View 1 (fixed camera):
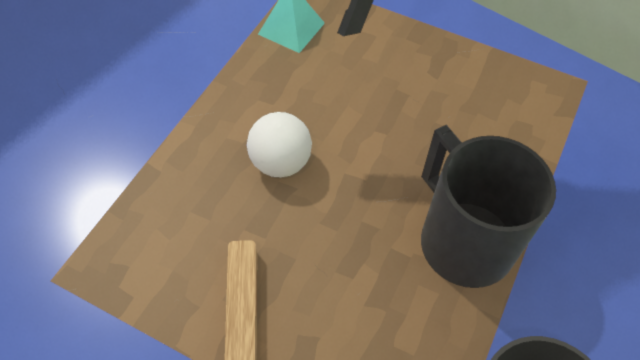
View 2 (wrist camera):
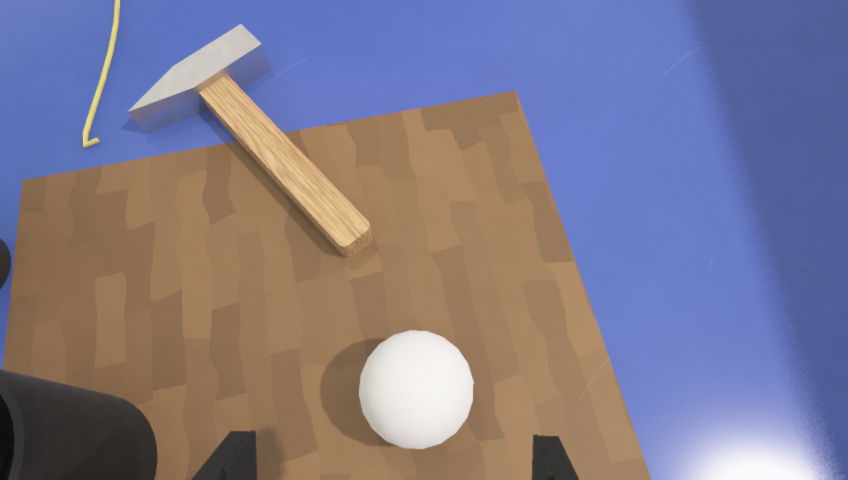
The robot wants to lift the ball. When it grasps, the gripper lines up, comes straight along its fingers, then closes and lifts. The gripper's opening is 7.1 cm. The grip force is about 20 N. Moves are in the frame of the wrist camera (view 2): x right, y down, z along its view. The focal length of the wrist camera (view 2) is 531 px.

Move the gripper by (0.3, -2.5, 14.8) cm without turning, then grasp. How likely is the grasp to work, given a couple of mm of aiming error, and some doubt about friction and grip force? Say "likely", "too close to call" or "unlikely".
unlikely
